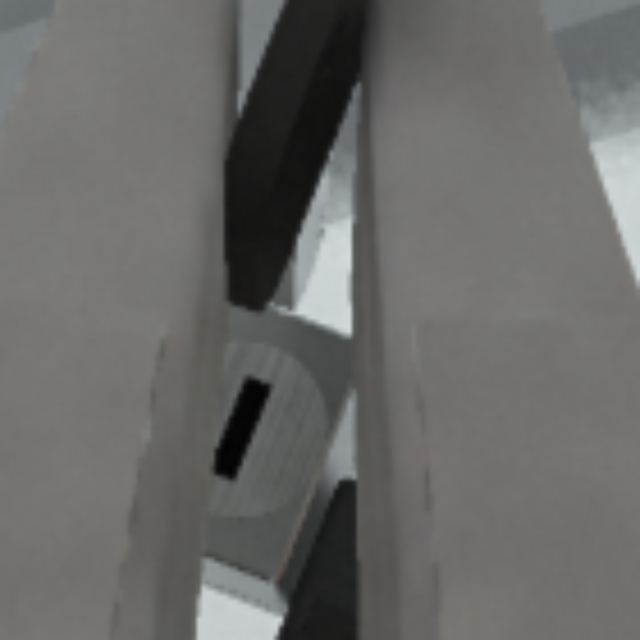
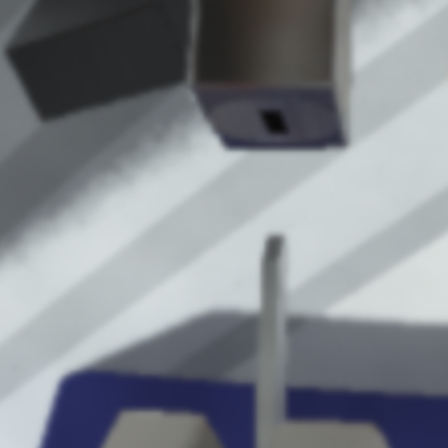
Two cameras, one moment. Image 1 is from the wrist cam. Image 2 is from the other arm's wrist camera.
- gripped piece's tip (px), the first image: (298, 273)
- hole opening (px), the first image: (240, 428)
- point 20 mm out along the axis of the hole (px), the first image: (220, 378)
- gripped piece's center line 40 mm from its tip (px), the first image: (308, 64)
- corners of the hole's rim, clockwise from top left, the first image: (246, 374), (273, 385), (234, 482), (207, 471)
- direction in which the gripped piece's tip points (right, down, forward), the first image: [-0.04, 0.43, 0.90]
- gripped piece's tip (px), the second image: (277, 236)
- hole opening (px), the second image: (274, 121)
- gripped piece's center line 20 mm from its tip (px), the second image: (271, 423)
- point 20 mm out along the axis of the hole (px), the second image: (269, 322)
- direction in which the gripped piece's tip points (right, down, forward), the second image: [0.01, -0.98, 0.20]
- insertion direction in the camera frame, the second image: [-0.02, -0.96, 0.28]
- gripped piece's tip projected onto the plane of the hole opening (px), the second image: (279, 154)
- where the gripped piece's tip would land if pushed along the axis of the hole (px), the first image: (303, 300)
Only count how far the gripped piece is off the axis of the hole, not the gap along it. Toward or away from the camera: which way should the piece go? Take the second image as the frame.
Toward the camera
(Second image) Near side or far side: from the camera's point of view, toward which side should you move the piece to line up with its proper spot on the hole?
Near side
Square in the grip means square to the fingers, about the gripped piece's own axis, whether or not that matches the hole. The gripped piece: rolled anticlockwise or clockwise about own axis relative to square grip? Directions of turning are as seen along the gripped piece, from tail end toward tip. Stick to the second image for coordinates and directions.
clockwise
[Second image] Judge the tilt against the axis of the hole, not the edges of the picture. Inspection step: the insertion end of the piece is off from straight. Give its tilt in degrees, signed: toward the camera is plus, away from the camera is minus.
5°
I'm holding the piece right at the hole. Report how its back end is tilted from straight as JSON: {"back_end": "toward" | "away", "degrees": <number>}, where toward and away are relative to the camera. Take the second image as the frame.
{"back_end": "away", "degrees": 5}
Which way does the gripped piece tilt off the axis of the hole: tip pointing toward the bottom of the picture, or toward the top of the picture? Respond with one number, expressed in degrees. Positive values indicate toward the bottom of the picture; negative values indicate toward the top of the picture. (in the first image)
4
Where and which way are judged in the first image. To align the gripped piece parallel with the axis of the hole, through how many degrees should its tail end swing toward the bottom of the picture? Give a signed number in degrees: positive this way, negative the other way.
4
